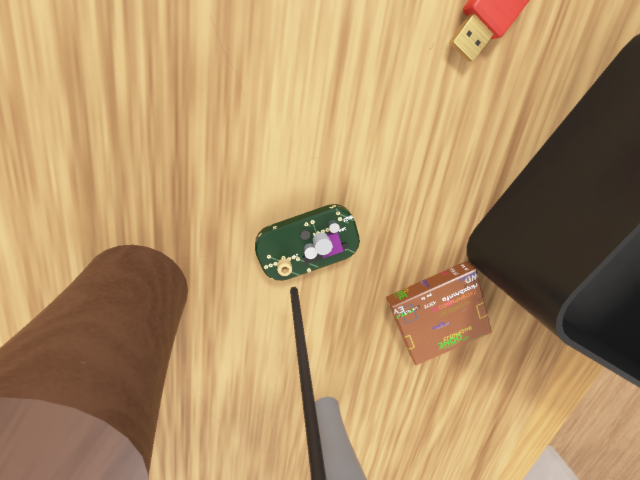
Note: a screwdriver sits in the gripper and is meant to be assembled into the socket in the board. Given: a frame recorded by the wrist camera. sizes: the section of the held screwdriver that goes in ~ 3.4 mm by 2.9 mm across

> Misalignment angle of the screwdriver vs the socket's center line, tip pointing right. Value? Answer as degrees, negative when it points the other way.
1
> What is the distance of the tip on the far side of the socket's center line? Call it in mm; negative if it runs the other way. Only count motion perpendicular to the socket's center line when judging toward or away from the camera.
1.0
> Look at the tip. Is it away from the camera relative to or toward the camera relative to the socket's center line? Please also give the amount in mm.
Away, 1.0 mm
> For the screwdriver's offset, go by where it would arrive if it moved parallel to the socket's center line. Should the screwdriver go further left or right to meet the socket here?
left
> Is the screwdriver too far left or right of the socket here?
right
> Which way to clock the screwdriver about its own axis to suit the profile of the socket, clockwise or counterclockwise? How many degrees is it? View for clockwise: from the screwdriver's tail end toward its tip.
Can't tell exactly from this view: somewhere between 0° and 36° counterclockwise. A closer look or another angle would help.
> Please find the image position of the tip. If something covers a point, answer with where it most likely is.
(293, 289)
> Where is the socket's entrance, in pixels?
(285, 270)
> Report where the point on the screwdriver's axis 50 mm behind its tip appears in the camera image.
(305, 381)
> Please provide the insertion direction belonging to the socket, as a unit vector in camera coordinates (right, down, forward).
[-0.14, -0.41, 0.90]
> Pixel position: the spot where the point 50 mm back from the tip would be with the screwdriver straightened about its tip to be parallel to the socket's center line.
(309, 379)
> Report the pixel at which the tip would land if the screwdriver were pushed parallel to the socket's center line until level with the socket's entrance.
(290, 271)
